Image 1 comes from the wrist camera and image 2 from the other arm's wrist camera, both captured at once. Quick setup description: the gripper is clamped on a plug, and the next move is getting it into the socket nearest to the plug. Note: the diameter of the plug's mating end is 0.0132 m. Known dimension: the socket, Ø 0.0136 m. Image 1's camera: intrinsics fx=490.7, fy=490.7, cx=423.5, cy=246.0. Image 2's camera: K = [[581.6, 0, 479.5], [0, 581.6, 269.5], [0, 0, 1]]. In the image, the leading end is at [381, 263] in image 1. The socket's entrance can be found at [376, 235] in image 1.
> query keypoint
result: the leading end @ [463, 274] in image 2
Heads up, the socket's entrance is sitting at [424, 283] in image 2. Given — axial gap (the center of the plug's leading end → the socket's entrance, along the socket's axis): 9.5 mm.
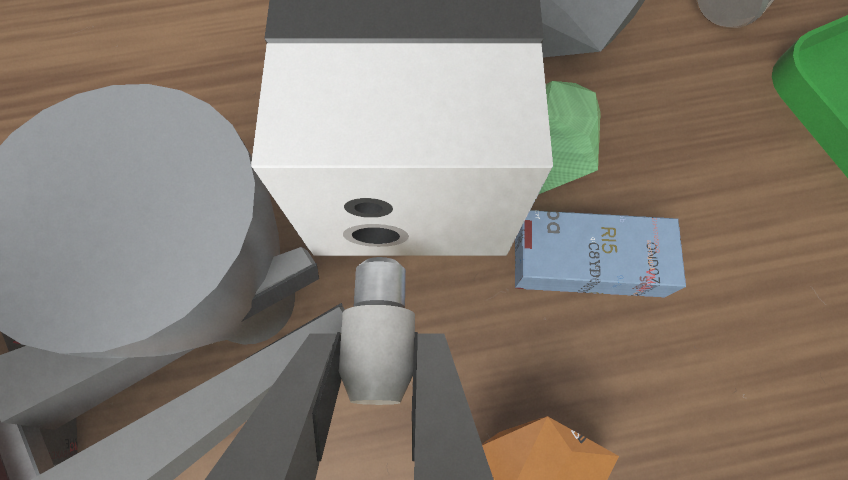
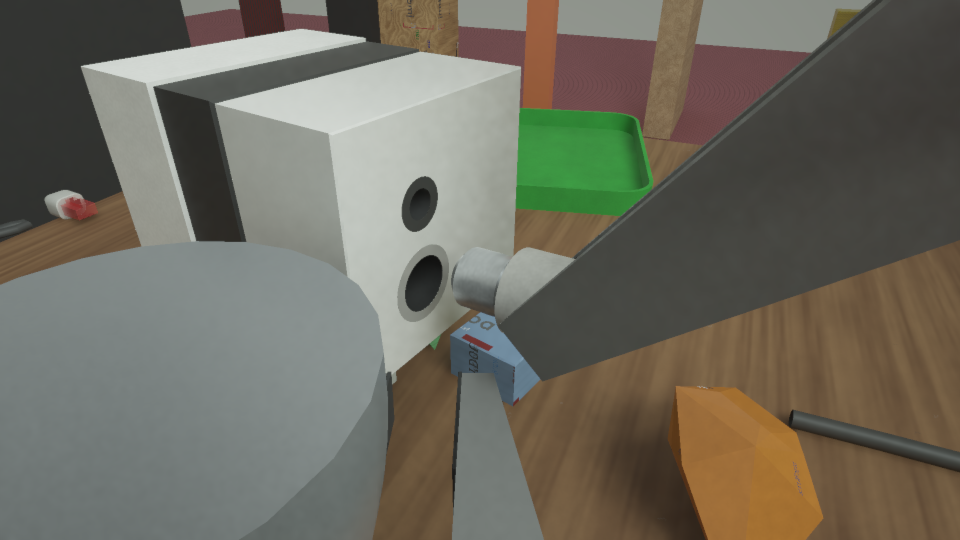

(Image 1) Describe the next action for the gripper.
Swing the plug's tail end 4° to the far side, pivoting on its leading end. Move the plug 2 mm left and 5 mm to the far side. Then push it straight in.
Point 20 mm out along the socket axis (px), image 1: [373, 305]
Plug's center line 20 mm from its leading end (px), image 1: [378, 338]
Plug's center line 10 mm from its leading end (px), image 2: [502, 286]
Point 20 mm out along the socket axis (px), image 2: [498, 312]
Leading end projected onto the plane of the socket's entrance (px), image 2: [429, 262]
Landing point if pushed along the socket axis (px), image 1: [382, 230]
